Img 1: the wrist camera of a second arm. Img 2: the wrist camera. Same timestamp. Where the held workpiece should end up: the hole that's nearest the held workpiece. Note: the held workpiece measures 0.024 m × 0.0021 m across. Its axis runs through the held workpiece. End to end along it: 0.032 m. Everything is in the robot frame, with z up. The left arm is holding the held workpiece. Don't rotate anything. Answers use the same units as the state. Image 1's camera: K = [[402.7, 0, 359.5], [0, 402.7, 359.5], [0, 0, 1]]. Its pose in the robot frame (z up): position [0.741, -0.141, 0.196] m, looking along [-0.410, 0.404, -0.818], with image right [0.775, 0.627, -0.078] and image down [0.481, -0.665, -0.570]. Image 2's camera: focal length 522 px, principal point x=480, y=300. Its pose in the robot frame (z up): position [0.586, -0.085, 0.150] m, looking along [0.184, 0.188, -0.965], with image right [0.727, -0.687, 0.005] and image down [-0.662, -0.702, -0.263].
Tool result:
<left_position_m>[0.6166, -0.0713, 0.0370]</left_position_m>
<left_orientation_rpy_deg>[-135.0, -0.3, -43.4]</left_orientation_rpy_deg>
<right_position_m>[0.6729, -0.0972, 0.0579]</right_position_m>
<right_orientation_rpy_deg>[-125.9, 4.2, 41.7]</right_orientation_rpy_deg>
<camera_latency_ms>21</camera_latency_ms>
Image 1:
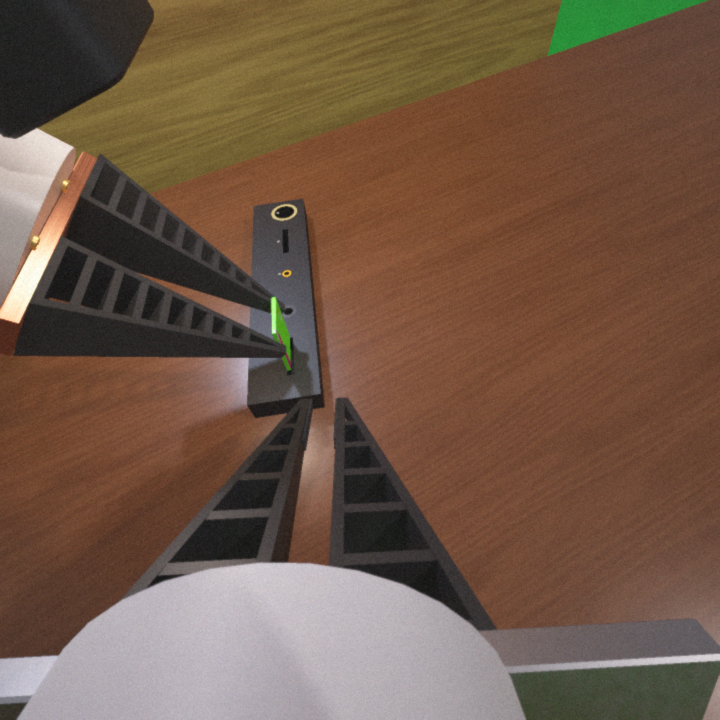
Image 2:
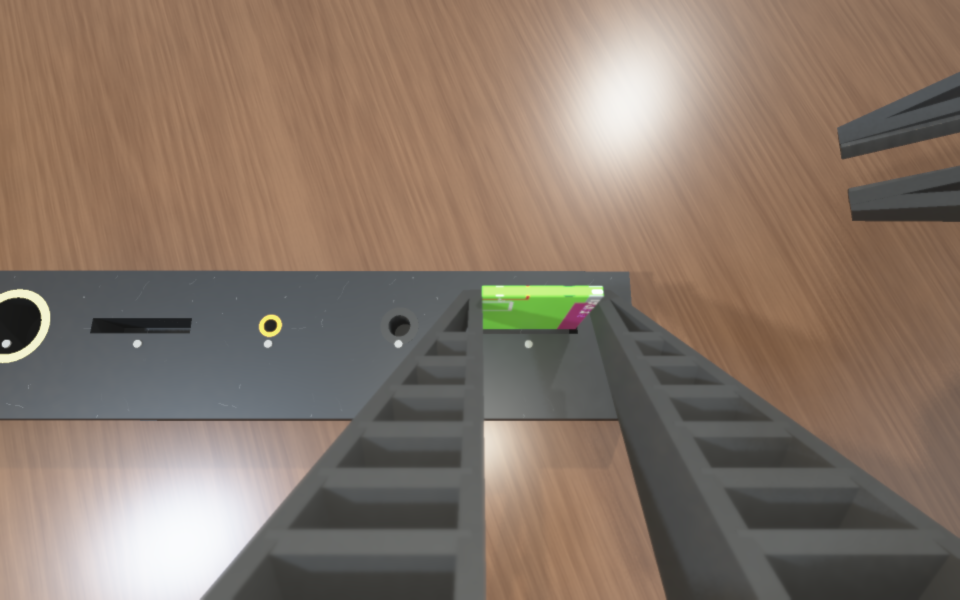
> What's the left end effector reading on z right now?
0.0370
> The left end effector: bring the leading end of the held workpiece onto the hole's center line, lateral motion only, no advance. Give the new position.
[0.6169, -0.0712, 0.0370]
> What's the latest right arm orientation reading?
[-125.9, 4.2, 41.7]
